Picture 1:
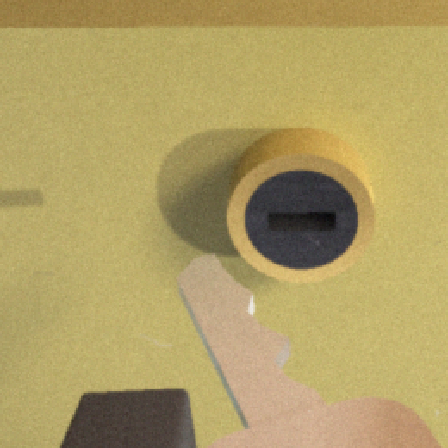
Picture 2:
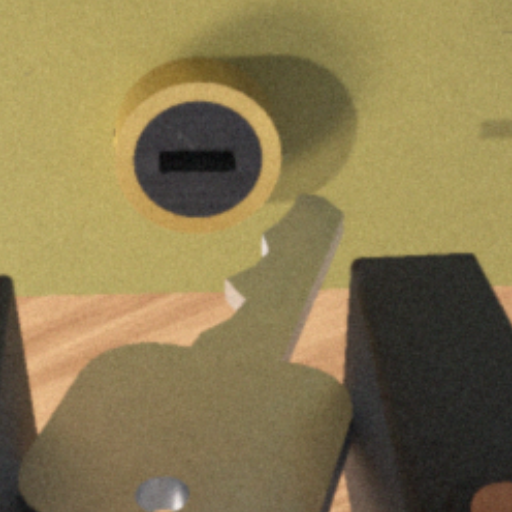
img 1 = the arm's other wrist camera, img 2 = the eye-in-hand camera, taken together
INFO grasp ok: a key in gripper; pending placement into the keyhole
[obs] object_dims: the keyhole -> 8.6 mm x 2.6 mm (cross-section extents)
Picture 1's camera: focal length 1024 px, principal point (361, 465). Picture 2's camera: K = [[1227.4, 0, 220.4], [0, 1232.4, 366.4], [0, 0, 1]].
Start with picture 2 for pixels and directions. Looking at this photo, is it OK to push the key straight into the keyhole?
No. Tilt the key's back end 19° right and 4° farther from the camera, pivoting on its leading end. Move the key 11.2 mm left and 2.2 mm closer to the camera. Then push it straight in.
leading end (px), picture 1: (205, 264)
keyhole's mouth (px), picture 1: (301, 221)
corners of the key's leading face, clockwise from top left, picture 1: (193, 258), (214, 253), (216, 270), (196, 275)
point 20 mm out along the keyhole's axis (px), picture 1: (303, 319)
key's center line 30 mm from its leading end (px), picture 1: (292, 427)
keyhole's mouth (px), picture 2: (198, 161)
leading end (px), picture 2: (310, 204)
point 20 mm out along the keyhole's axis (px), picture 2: (206, 257)
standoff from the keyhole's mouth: 9.5 mm
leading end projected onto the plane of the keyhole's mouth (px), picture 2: (301, 162)
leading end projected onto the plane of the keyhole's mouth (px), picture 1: (209, 220)
